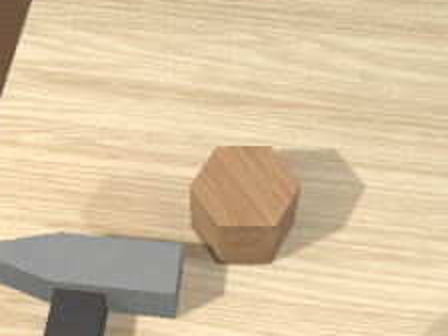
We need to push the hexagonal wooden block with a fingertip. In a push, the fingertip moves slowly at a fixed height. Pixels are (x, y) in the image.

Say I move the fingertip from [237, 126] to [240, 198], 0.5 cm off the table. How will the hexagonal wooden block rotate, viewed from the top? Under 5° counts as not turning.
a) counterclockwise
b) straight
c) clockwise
b
